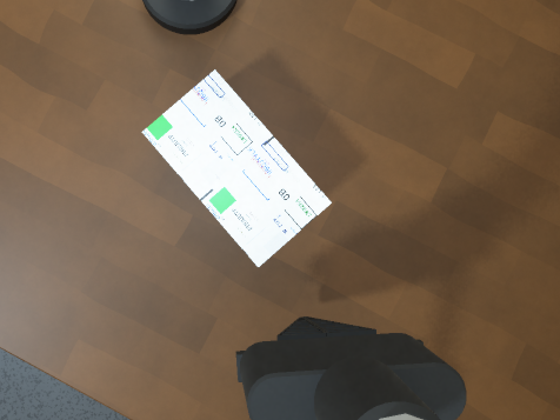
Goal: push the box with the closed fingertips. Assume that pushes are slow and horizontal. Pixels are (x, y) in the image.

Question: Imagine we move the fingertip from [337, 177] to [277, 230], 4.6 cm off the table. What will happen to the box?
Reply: It slides, and turns clockwise by about 35° (seen from above).
